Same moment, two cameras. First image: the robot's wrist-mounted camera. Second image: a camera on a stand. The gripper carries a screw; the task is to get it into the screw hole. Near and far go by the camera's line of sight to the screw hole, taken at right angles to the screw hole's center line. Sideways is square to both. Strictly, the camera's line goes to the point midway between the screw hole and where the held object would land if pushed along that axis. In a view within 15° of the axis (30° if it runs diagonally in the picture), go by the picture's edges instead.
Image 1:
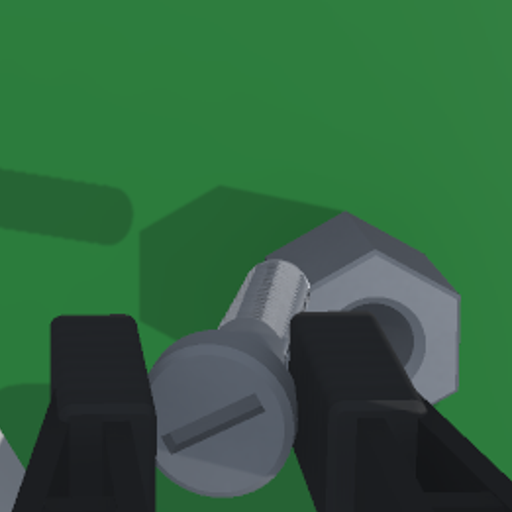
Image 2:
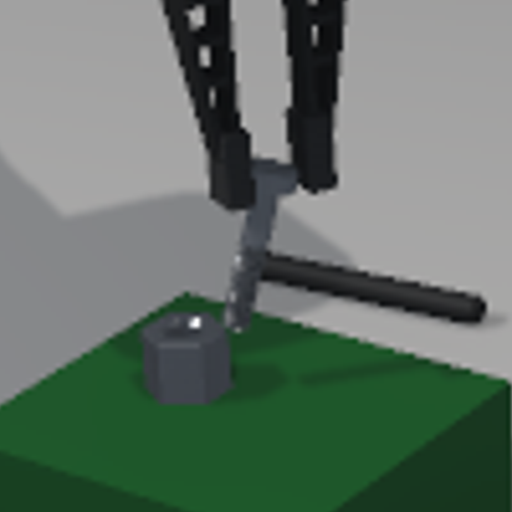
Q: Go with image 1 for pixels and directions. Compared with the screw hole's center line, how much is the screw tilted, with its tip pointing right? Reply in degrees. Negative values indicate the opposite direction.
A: +14

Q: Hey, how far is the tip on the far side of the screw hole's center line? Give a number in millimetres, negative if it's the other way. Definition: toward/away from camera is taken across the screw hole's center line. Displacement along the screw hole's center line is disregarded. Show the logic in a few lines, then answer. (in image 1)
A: Image 1: tip at (278, 290), screw hole at (374, 346)
Image 2: tip at (235, 325), screw hole at (184, 328)
Let g be the gap along the axis, d the offset away from image 1's camera, and s the offset to the right in image 1
s ≈ -4.8 mm
In image 1 it looks -8.5 mm out along the axis: 0.38 g + 0.92 d + 0.03 s = -8.5
In image 2 it looks -0.2 mm out along the axis: 0.9 g + 0.28 d - 0.34 s = -0.2
Solving: g = 0.9 mm, d = -9.5 mm
Final answer: -9.5

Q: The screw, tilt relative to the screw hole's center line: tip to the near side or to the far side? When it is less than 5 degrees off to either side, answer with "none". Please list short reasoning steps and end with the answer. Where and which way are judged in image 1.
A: Tip at (278, 290)
30 mm back along its center line: (223, 402)
If it were straight, that would be at (345, 414)
The difference has a component of 63.8 px to the near side
At about 13.06 px/mm, that's 63.8 / 13.06 = 4.9 mm
Its back end leans asin(4.9 / 30) = 9° that way, so its tip points to the far side
Final answer: Far side
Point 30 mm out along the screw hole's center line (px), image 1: (463, 481)
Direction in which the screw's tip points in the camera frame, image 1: [0.30, -0.13, 0.94]
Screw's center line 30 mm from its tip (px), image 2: (267, 188)
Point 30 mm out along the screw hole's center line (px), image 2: (173, 194)
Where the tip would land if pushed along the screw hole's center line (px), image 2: (235, 329)
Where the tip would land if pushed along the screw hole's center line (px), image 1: (276, 286)
